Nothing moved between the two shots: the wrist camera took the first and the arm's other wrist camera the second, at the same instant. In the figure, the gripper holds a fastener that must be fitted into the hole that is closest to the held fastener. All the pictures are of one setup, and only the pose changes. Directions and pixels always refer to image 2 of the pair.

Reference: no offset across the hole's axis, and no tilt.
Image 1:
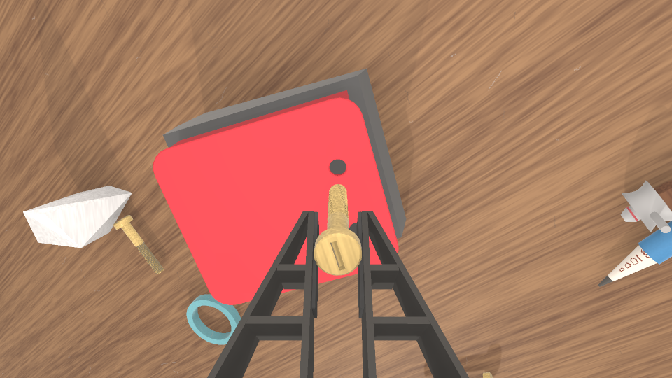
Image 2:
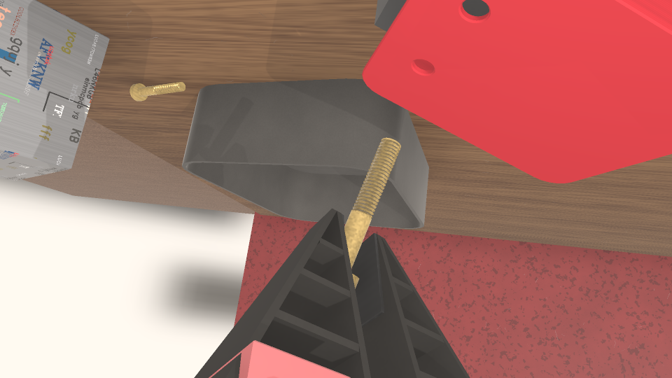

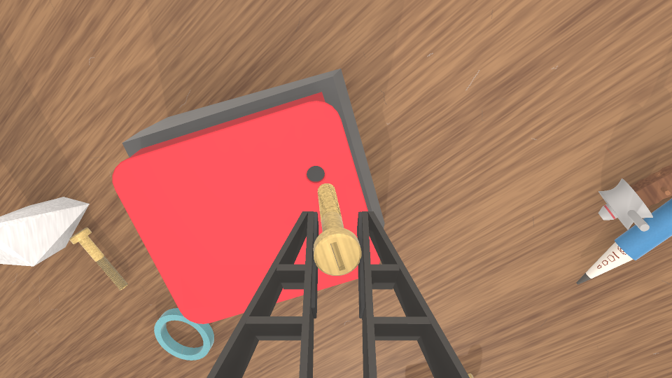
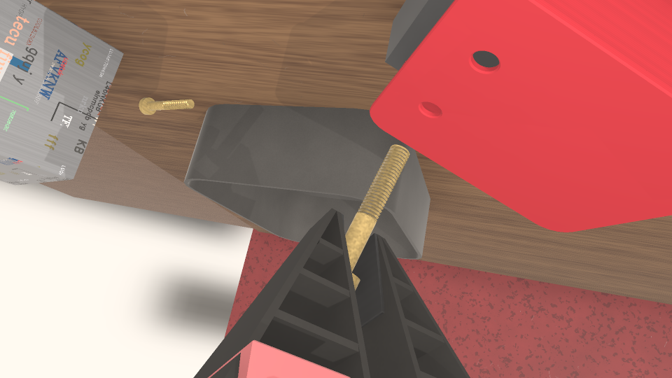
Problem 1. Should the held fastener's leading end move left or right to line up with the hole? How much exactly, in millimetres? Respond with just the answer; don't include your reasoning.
right, 2.5 mm
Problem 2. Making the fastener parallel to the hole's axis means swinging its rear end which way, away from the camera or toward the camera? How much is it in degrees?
0 degrees
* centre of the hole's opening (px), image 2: (430, 110)

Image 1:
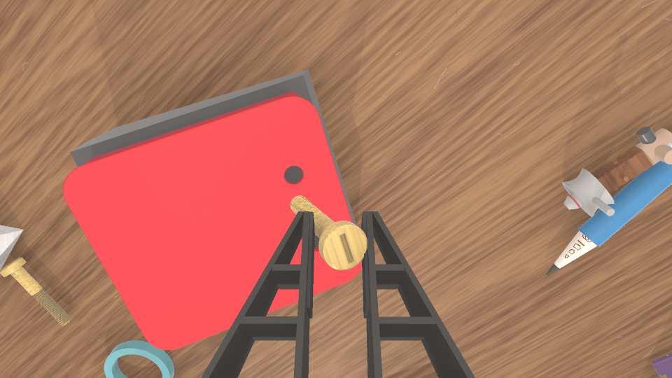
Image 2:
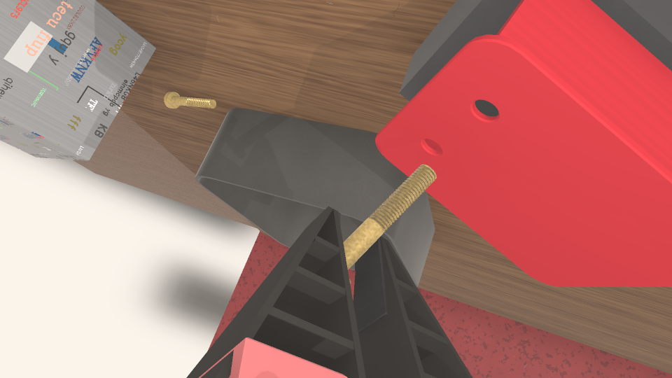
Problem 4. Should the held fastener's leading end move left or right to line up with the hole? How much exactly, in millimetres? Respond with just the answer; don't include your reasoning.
left, 3.3 mm
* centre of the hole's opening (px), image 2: (431, 147)

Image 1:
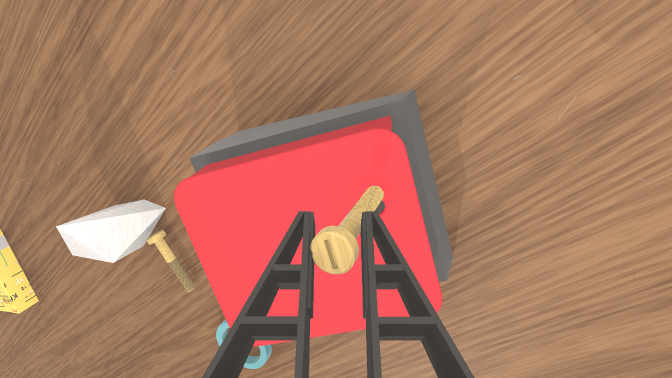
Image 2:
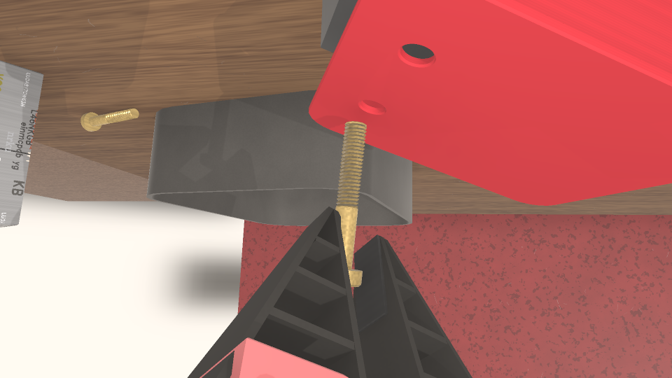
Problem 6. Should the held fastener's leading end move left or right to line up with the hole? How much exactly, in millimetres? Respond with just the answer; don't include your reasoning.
right, 2.7 mm
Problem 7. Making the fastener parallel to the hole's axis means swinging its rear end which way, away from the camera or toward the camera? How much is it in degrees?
toward, 5 degrees
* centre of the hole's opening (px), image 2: (372, 107)
